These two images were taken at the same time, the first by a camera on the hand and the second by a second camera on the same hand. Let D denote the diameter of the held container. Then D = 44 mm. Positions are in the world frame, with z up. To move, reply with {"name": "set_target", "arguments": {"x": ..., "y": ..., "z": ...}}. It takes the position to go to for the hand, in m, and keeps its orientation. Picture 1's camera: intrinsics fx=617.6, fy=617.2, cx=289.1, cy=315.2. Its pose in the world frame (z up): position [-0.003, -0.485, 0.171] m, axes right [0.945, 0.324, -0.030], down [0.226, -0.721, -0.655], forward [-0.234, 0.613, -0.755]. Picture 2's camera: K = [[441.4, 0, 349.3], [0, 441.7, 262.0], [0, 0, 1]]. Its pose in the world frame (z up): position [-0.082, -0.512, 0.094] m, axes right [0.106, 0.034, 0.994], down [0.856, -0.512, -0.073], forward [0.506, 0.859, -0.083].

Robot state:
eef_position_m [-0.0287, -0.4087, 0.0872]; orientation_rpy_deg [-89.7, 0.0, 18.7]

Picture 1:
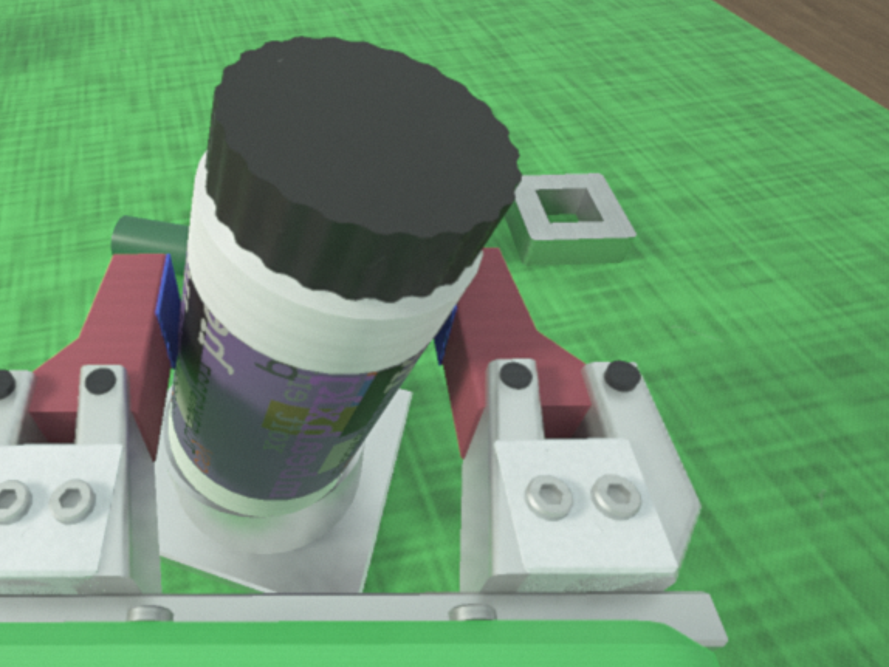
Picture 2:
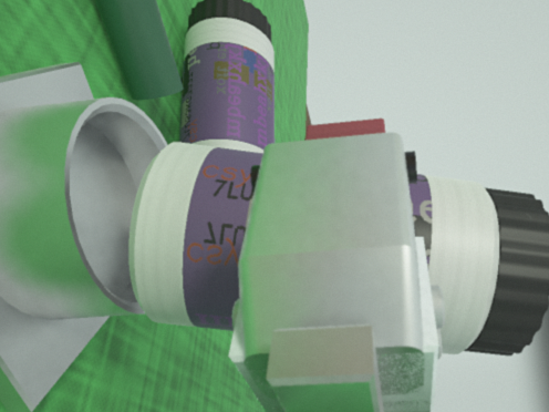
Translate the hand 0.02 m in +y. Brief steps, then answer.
Now at [-0.0287, -0.4087, 0.0872]
Move by [0.0000, 0.0200, 0.0000]
x: -0.0287 + 0.0000 = -0.0287
y: -0.4087 + 0.0200 = -0.3887
z: 0.0872 + 0.0000 = 0.0872
Final answer: {"name": "set_target", "arguments": {"x": -0.0287, "y": -0.3887, "z": 0.0872}}
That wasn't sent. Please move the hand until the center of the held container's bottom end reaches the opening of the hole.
{"name": "set_target", "arguments": {"x": -0.0321, "y": -0.4001, "z": 0.0781}}
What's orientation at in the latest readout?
[-89.7, 0.0, 18.7]
